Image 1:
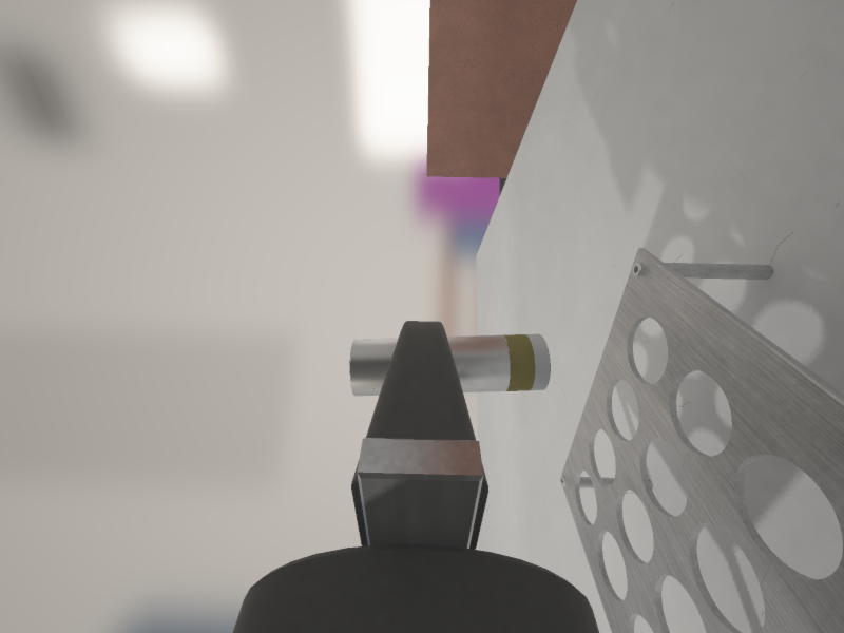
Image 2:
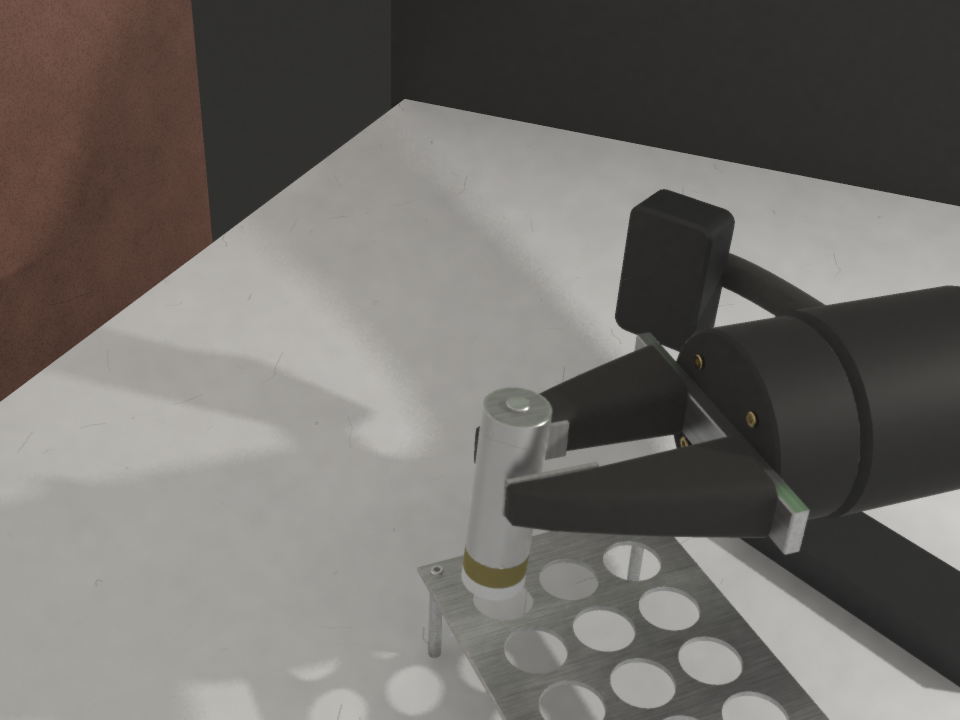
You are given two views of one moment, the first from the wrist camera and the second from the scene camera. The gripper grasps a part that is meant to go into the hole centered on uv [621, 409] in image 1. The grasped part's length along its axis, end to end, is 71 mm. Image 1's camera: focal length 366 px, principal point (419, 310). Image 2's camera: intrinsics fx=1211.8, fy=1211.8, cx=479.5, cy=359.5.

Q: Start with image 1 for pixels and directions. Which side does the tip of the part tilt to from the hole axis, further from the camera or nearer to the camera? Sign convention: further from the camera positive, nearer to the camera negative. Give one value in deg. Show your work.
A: If it were straight, the part would be seen about 72° from end-on
It's seen about 71° from end-on
Its back end leans 72 - 71 = 1° nearer to the camera, so its tip points further from the camera
=> +1
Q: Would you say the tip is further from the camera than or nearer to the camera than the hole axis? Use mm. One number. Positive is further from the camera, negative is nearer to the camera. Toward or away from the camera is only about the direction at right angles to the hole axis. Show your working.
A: Image 1: tip at (540, 361), hole at (621, 409)
Image 2: tip at (492, 578), hole at (535, 649)
Let g be the gap along the axis, d the offset away from image 1's camera, and s the offset downward in image 1
s ≈ -16.4 mm
In image 1 it looks 25.1 mm out along the axis: 0.89 g + 0.46 d + 0.03 s = 25.1
In image 2 it looks 21.1 mm out along the axis: 0.69 g - 0.69 d - 0.22 s = 21.1
Solving: g = 27.6 mm, d = 2.2 mm
=> +2.2
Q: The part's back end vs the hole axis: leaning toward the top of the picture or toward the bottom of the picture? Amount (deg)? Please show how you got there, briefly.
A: Tip at (540, 361)
50 mm back along its center line: (407, 365)
If it were straight, that would be at (408, 358)
The difference has a component of 7.3 px toward the bottom of the picture
At about 2.68 px/mm, that's 7.3 / 2.68 = 2.7 mm
Its back end leans asin(2.7 / 50) = 3° that way, so its tip points toward the top of the picture
=> 3° down
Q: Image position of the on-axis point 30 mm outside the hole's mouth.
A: (537, 406)
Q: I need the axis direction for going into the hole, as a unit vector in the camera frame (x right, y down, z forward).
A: [1.00, 0.02, -0.01]
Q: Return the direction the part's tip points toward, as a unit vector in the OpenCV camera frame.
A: [1.00, -0.03, 0.02]
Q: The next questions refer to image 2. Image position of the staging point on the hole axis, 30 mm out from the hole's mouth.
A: (542, 584)
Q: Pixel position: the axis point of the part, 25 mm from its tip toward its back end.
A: (501, 521)
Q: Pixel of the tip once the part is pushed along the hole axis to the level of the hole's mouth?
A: (489, 638)
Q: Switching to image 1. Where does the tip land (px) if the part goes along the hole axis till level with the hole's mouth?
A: (614, 363)
